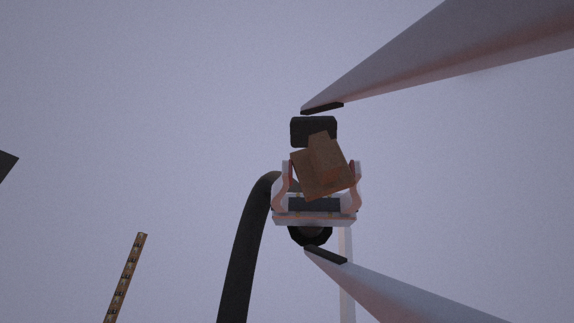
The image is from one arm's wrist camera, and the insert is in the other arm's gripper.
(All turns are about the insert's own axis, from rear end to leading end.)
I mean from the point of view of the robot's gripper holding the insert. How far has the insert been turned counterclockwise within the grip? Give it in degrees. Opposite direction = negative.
-20
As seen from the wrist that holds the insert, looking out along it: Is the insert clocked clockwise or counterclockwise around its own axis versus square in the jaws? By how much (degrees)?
clockwise, 20°
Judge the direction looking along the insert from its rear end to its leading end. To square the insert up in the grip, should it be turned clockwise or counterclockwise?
counterclockwise
